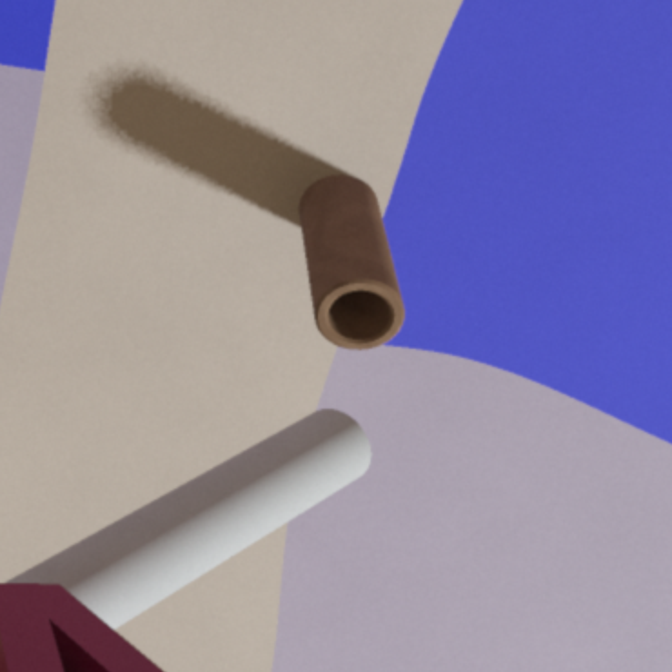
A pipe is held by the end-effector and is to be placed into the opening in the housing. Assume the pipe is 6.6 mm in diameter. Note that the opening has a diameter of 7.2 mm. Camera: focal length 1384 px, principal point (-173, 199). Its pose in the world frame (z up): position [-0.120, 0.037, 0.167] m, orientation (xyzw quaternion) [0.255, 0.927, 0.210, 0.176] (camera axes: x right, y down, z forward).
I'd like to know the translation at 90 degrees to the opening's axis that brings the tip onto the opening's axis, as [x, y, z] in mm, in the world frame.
[1.0, 18.6, 0.0]
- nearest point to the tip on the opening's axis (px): (414, 594)
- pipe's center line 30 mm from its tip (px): (115, 573)
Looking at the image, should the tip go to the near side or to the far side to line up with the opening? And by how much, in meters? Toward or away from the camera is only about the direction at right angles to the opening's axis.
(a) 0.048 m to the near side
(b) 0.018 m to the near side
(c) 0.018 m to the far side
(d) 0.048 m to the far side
c
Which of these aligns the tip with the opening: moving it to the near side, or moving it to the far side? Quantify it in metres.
far side, 0.018 m
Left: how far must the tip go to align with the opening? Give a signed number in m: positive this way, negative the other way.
-0.004
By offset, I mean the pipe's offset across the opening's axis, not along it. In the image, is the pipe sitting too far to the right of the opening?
No
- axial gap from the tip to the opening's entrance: 0.047 m
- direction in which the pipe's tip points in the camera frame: [0.77, -0.22, 0.60]
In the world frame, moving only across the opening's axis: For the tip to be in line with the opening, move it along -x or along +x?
+x
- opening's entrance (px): (359, 316)
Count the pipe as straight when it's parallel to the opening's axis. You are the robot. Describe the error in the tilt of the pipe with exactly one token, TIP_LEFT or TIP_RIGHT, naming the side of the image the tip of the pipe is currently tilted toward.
TIP_RIGHT
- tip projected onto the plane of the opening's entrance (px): (298, 193)
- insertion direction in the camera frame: [0.22, -0.48, 0.85]
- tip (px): (336, 444)
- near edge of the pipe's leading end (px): (336, 409)
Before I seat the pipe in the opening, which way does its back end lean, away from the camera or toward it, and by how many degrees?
Toward the camera, by 20 degrees.
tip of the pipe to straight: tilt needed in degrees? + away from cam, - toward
-20°
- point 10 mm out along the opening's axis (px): (369, 364)
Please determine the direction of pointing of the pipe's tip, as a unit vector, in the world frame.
[-0.45, 0.43, -0.78]
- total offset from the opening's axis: 0.019 m
